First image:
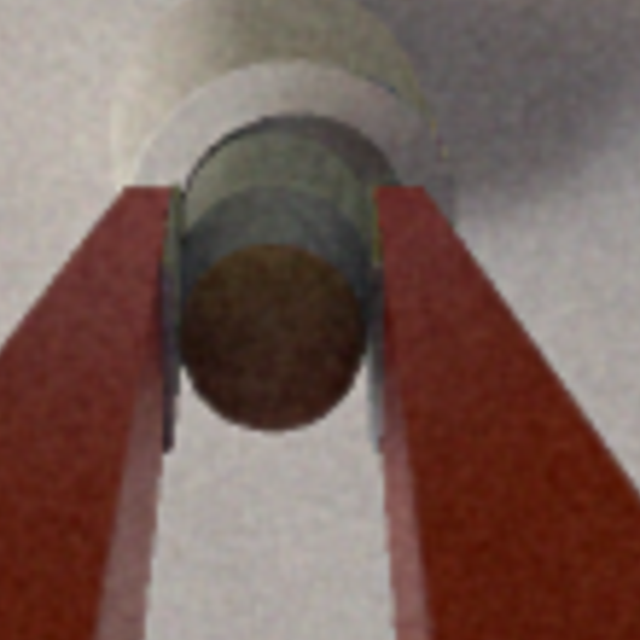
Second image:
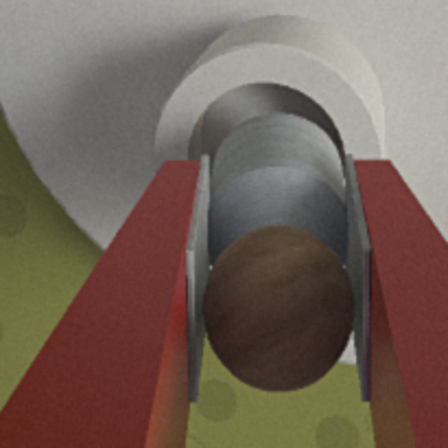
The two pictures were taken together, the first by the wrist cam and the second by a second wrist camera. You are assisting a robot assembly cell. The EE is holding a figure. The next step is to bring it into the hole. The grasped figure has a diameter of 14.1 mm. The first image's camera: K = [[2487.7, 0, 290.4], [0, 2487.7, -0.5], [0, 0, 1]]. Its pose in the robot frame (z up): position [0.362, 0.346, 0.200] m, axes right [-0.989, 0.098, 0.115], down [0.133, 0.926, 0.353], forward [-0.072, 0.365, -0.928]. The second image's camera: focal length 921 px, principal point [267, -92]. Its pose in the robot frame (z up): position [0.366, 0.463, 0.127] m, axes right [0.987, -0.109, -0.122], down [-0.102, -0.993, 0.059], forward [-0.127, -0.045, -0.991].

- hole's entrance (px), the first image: [290, 218]
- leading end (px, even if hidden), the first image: [274, 217]
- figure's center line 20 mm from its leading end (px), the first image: [272, 313]
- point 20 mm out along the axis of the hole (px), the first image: [323, 343]
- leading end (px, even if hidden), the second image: [277, 172]
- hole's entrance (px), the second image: [265, 161]
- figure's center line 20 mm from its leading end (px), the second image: [278, 276]
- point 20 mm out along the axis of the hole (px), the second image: [238, 236]
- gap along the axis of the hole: 1.2 mm
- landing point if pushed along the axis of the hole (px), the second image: [278, 168]
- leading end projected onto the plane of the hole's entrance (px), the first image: [272, 210]
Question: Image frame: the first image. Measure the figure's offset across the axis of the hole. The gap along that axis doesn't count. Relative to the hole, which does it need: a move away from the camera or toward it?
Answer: away
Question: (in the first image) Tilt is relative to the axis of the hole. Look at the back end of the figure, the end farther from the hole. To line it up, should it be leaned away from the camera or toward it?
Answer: Away
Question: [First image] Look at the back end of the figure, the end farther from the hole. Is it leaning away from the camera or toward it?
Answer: Toward it
